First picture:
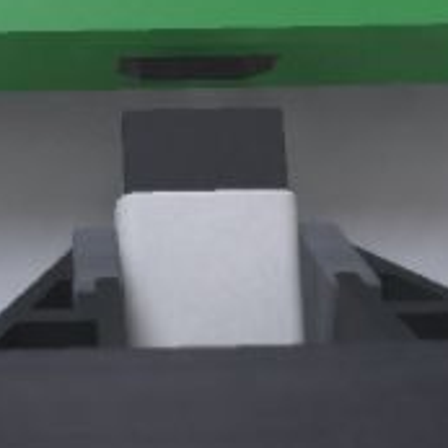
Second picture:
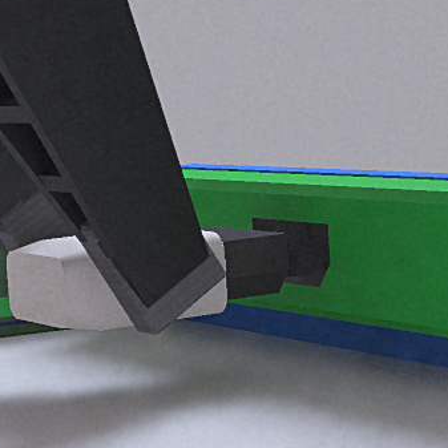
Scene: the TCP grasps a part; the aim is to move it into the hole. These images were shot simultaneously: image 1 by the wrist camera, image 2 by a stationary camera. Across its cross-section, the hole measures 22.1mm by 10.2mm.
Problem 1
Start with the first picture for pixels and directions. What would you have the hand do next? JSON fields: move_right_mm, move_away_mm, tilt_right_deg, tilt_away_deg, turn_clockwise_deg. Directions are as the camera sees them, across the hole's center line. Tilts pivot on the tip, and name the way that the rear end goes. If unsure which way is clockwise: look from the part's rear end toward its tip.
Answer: {"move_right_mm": 0.0, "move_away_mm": -0.3, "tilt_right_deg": 0, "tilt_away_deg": 0, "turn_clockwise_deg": 0}
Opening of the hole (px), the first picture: [196, 68]
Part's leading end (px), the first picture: [198, 118]
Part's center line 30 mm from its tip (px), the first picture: [210, 335]
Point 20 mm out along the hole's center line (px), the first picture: [203, 207]
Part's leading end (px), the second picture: [252, 259]
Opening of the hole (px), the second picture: [290, 252]
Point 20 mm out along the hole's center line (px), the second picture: [182, 266]
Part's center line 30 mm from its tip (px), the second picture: [85, 282]
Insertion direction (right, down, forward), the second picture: [0.91, -0.11, 0.40]
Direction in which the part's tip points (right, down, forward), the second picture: [0.91, -0.12, 0.40]
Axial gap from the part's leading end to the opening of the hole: 7 mm
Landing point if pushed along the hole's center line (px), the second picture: [290, 254]
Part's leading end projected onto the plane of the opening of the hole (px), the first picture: [196, 69]
